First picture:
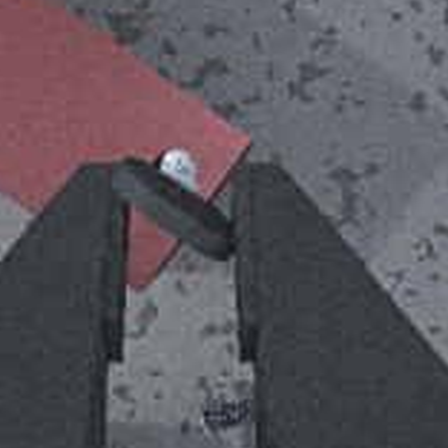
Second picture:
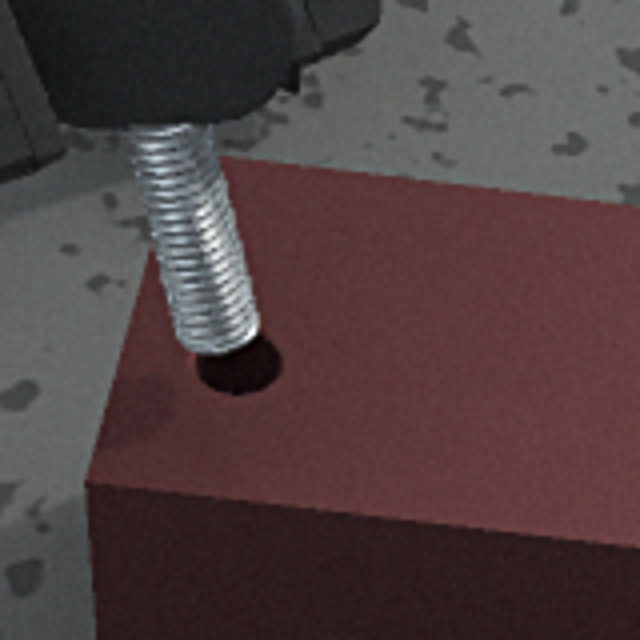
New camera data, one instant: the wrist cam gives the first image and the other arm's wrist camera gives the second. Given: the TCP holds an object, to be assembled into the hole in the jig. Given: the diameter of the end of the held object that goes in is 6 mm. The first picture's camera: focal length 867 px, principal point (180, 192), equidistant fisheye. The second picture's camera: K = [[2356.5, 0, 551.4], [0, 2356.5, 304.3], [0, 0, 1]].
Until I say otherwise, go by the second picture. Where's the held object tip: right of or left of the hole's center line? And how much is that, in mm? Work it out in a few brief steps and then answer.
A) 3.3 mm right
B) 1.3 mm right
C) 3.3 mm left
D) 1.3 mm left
Tip at (219, 331), hole at (238, 360)
Gap along the axis ≈ 4.6 mm
Pushed straight in, it lands at (219, 374)
Its miss has a component of 18.6 px left
Scale that way ≈ 13.8 px/mm
Offset = 18.6 / 13.8 = 1.3 mm
So: D

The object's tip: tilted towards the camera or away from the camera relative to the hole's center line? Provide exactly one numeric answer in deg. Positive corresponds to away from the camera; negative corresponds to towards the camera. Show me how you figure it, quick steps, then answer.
Tip at (219, 331)
20 mm back along its center line: (159, 91)
If it were straight, that would be at (216, 121)
The difference has a component of 39.1 px away from the camera
At about 10.05 px/mm, that's 39.1 / 10.05 = 3.9 mm
Its tail end leans asin(3.9 / 20) = 11° that way, so its tip points towards the camera
So: -11

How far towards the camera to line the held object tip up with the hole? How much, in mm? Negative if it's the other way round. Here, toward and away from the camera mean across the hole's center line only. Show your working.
Tip at (219, 331), hole at (238, 360)
Gap along the axis ≈ 4.6 mm
Pushed straight in, it lands at (219, 374)
Its miss has a component of 14.0 px towards the camera
Scale that way ≈ 10.1 px/mm
Offset = 14.0 / 10.1 = 1.4 mm
So: -1.4
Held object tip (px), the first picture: (178, 166)
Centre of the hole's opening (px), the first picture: (170, 170)
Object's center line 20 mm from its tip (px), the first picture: (177, 197)
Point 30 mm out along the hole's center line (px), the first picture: (149, 167)
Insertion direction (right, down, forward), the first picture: [0.09, -0.01, 1.00]
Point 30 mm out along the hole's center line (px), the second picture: (236, 44)
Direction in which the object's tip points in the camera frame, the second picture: [0.12, 0.81, 0.58]
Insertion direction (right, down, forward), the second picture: [-0.09, 0.69, 0.71]
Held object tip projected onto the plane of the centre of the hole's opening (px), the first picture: (180, 166)

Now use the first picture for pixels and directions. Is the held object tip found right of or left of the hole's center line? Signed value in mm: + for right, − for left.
1.8

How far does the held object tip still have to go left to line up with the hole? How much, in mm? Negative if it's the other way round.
1.8
